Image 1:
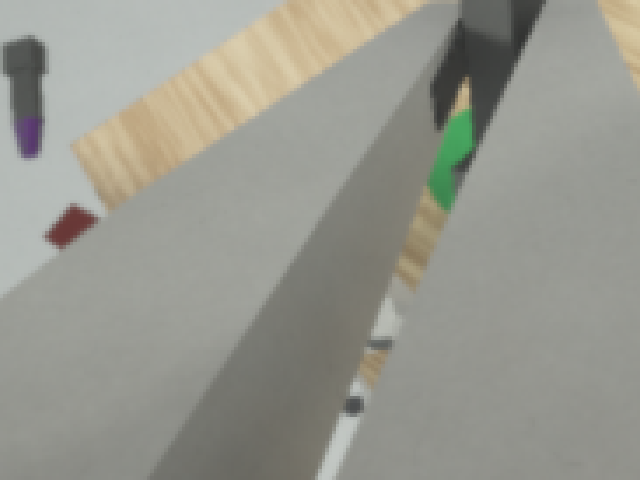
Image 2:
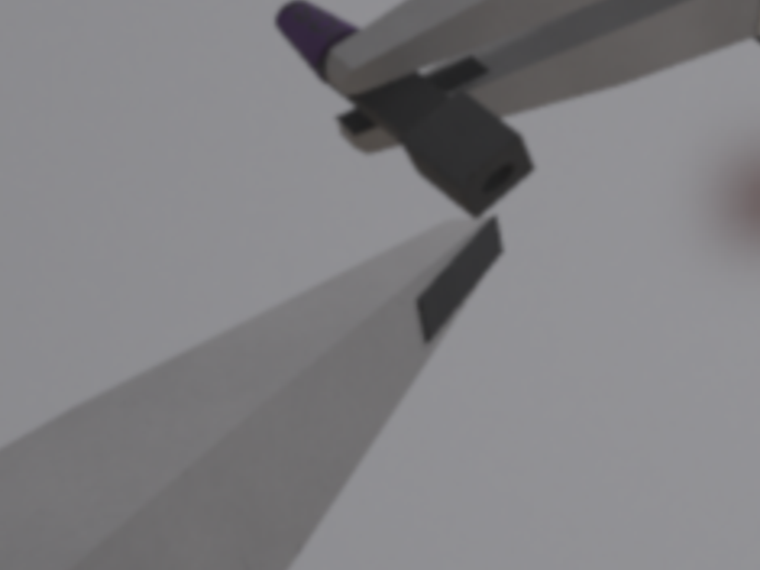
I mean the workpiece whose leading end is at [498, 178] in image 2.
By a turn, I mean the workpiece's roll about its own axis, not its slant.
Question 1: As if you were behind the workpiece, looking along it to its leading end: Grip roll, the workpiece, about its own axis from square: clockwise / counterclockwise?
clockwise
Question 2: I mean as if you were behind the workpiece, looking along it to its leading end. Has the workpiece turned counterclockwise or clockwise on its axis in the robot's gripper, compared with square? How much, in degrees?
clockwise, 14.1°
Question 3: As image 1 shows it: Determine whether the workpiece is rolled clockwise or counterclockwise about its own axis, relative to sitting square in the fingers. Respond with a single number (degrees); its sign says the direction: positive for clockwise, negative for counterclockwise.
14.1
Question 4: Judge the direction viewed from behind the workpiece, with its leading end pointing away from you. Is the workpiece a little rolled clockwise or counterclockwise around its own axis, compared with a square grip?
clockwise
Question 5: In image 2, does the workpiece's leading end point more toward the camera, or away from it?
toward
